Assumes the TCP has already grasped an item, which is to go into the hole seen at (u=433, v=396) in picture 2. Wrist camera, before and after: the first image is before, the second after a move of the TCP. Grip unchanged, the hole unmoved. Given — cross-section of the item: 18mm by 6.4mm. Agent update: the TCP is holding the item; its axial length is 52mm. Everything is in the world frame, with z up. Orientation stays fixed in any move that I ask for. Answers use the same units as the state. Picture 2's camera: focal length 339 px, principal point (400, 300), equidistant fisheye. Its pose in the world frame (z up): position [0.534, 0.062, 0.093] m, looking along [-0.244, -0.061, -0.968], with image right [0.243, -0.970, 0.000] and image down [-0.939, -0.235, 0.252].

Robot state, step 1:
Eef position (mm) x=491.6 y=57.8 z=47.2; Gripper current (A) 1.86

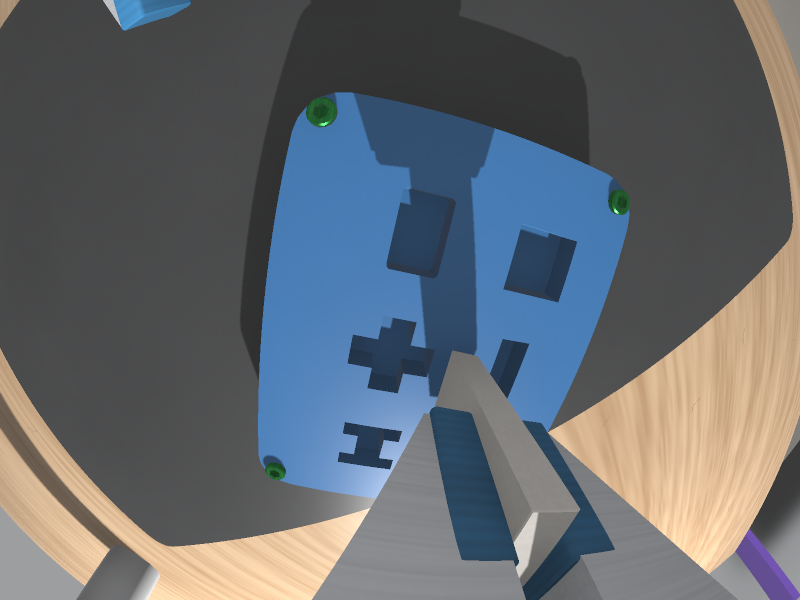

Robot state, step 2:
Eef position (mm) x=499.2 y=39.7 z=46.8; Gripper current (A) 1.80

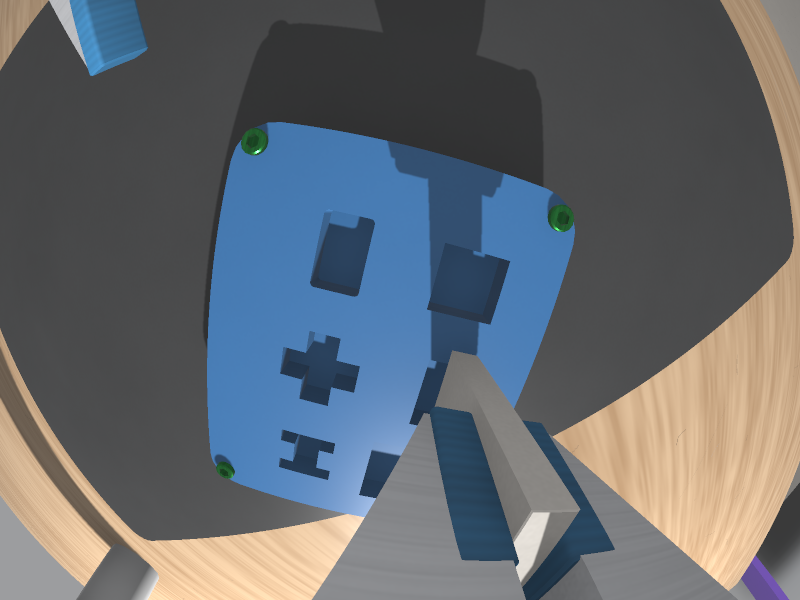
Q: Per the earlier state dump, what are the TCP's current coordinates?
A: x=499.2 y=39.7 z=46.8
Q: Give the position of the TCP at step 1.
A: x=491.6 y=57.8 z=47.2
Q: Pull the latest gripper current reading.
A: 1.80 A
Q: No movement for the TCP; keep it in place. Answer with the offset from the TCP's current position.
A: x=0.0 y=0.0 z=0.0
